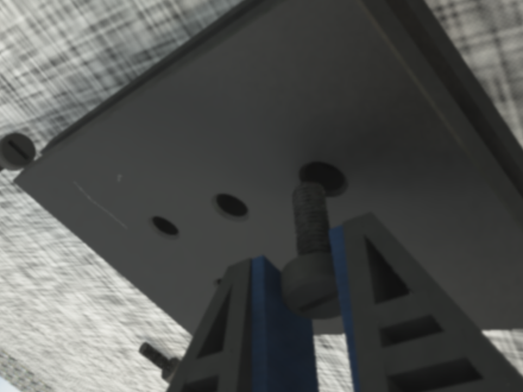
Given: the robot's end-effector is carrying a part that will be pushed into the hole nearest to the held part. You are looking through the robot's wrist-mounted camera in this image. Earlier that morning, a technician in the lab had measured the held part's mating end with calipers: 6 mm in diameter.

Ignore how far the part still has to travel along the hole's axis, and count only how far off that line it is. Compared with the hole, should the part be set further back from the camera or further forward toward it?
Further forward
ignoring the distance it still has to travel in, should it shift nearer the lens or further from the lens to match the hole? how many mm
nearer the lens, 3.4 mm
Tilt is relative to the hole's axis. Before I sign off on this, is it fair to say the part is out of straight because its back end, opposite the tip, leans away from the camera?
No
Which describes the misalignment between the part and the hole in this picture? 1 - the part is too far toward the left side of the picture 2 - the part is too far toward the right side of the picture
1
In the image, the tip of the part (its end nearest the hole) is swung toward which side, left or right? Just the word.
left
